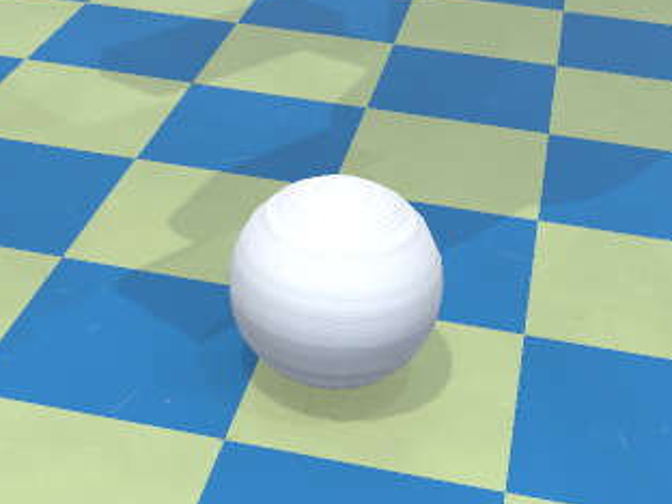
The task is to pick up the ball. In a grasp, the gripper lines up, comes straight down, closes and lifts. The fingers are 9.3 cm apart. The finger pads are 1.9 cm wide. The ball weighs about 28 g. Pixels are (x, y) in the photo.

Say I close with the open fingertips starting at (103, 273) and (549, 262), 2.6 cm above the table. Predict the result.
It's held firmly, and lifts cleanly.
